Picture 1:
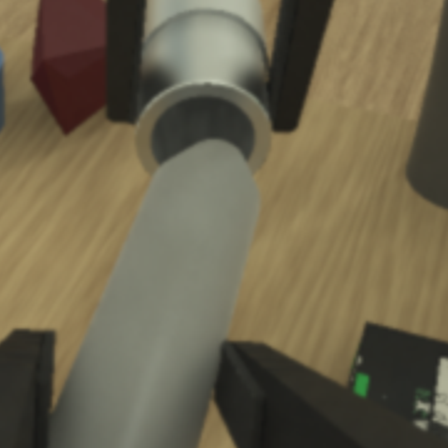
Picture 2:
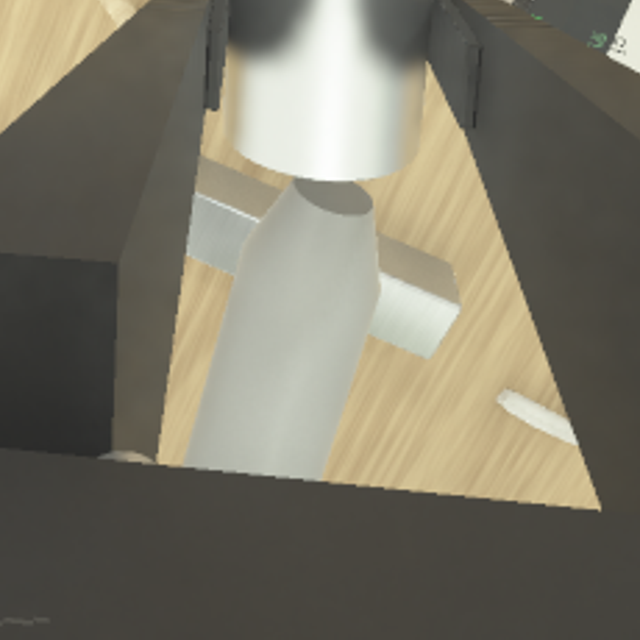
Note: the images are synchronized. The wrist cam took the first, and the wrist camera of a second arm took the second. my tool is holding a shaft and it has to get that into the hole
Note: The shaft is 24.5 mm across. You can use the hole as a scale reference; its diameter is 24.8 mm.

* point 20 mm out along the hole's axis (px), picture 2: [312, 241]
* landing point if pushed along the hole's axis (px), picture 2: [337, 135]
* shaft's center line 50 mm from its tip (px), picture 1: [169, 297]
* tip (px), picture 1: [215, 165]
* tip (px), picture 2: [333, 192]
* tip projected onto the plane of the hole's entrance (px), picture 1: [214, 142]
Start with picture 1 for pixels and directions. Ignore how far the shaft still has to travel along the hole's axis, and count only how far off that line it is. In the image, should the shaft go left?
Yes
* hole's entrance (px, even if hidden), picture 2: [320, 134]
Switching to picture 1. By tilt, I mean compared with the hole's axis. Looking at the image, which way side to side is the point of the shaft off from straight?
Right
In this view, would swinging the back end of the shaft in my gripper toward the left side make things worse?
Yes
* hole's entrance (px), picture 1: [202, 140]
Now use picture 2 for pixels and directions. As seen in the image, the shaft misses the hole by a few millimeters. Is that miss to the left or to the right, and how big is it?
To the right, 2.9 mm
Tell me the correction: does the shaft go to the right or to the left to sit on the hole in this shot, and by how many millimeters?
To the left, 2.9 millimeters
